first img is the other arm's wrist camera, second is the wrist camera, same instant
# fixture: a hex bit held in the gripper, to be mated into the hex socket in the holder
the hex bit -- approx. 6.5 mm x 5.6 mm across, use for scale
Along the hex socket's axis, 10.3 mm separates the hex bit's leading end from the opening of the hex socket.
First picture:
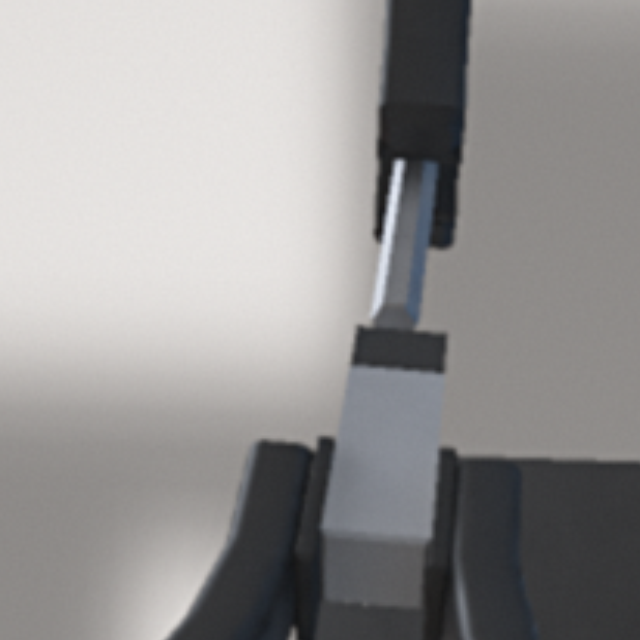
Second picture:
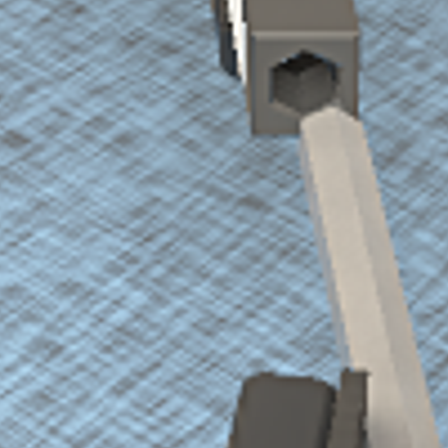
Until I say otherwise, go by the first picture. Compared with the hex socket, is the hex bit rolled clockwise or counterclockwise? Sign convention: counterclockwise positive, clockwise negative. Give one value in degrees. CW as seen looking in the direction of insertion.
-6

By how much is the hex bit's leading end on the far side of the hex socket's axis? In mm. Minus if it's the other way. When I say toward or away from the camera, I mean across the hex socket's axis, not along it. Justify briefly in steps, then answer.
The first picture: tip at (394, 322), hex socket at (400, 361)
The second picture: tip at (329, 134), hex socket at (306, 86)
Let g be the gap along the axis, d the offset away from the first picture's camera, and s the offset to the right in the first picture
s ≈ -1.4 mm
In the first picture it looks 4.9 mm out along the axis: 0.56 g - 0.83 d - 0.01 s = 4.9
In the second picture it looks 1.2 mm across the axis (right is positive): 0.99 d - 0.14 s = 1.2
Solving: g = 10.2 mm, d = 1.0 mm
=> 1.0

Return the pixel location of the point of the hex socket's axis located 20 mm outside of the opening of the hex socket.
(410, 279)

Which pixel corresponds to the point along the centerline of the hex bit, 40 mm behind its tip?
(414, 180)

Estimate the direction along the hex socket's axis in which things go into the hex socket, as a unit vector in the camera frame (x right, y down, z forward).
[-0.04, 0.68, -0.74]

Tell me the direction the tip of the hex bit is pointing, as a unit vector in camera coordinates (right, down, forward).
[-0.04, 0.68, -0.74]

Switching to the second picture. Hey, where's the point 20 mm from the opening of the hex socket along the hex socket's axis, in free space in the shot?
(332, 209)

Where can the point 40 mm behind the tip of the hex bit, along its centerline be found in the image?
(392, 418)

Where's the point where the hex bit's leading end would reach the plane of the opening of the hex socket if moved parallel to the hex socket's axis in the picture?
(316, 73)

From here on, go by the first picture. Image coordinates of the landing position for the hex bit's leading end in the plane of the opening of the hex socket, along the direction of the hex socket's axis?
(388, 366)

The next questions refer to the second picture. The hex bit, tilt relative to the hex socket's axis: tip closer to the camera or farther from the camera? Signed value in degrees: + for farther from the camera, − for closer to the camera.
0
